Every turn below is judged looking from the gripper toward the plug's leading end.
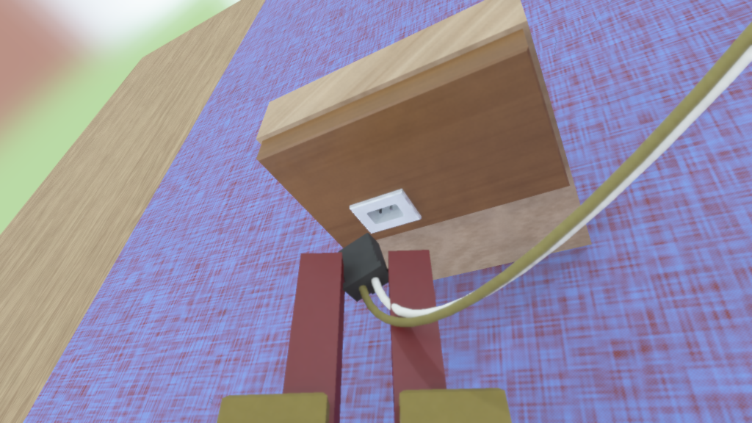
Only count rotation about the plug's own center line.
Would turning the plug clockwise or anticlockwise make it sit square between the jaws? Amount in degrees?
31° clockwise

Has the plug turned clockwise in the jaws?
no
